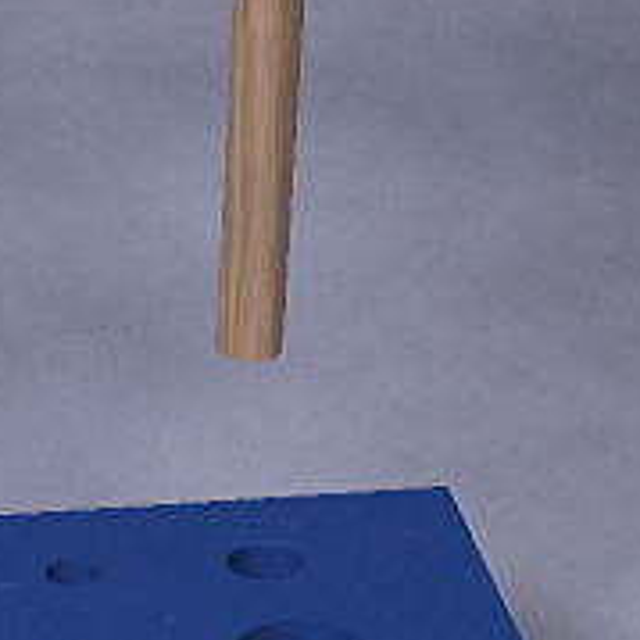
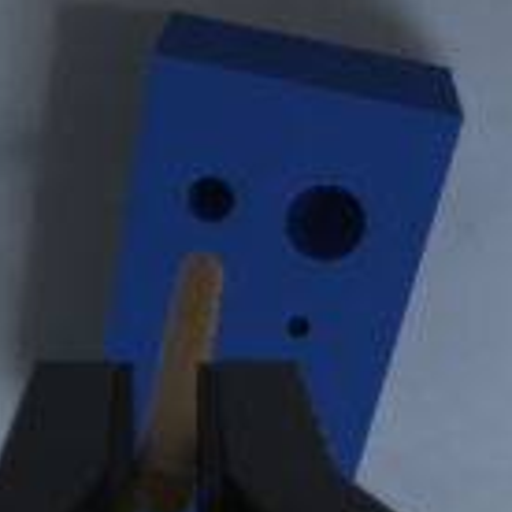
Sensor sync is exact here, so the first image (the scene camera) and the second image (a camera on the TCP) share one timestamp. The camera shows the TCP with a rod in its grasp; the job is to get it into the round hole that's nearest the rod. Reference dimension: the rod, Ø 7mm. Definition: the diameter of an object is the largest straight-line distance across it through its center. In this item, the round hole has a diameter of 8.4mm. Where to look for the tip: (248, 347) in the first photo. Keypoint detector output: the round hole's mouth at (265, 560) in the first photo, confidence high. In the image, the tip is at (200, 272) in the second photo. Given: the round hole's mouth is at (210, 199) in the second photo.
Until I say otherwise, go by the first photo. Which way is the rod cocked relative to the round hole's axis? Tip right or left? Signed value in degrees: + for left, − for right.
2
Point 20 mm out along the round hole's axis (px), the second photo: (198, 242)
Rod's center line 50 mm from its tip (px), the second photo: (173, 423)
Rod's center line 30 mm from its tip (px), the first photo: (264, 76)
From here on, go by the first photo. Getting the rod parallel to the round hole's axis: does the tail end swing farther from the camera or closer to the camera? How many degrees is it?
Farther, 1°
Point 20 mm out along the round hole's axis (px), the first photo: (269, 390)
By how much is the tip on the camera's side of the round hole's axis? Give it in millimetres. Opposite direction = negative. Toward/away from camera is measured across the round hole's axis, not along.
1.8
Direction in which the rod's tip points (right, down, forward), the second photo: [0.09, -0.48, 0.87]
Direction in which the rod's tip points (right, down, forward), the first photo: [-0.06, 0.86, 0.51]
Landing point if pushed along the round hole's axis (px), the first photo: (244, 567)
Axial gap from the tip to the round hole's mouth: 25.8 mm
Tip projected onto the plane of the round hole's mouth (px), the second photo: (215, 214)
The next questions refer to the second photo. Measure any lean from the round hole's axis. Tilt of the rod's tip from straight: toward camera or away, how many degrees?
Away, 2°
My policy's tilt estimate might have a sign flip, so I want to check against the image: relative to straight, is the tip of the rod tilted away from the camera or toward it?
The tip is tilted away from the camera.
